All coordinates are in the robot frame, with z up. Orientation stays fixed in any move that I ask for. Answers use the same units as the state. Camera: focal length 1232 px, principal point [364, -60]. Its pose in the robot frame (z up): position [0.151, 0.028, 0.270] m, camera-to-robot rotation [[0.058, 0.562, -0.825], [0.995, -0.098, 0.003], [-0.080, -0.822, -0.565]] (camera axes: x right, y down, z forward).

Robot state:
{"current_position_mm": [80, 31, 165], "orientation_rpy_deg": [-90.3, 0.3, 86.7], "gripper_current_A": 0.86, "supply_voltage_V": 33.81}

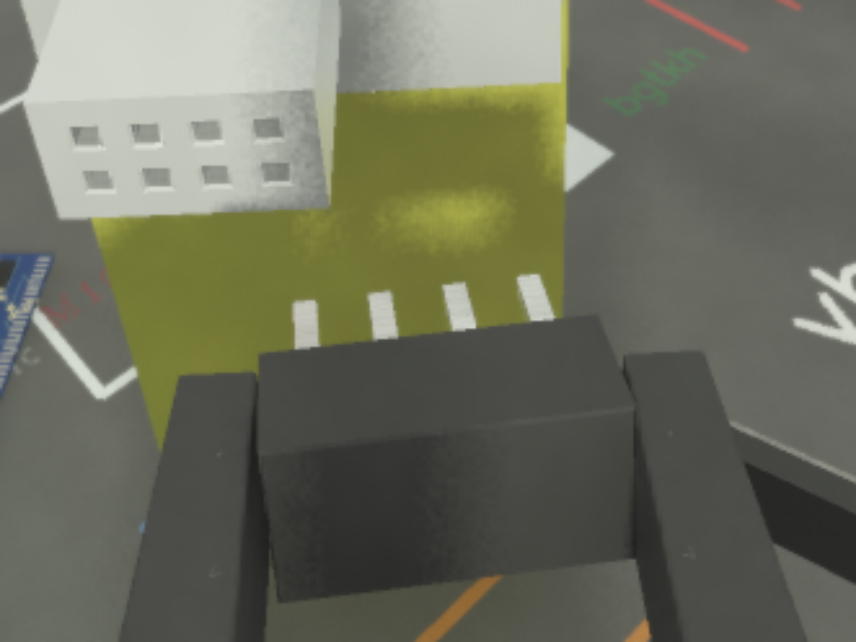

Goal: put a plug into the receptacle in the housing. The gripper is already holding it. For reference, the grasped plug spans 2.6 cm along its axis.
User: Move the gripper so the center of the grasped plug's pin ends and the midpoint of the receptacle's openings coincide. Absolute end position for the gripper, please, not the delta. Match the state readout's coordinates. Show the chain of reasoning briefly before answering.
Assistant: Now at [80, 31, 165]
Move by [-33, -29, -3]
x: 80 - 33 = 47
y: 31 - 29 = 2
z: 165 - 3 = 162
So: [47, 2, 162]
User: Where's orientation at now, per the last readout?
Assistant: [-90.3, 0.3, 86.7]
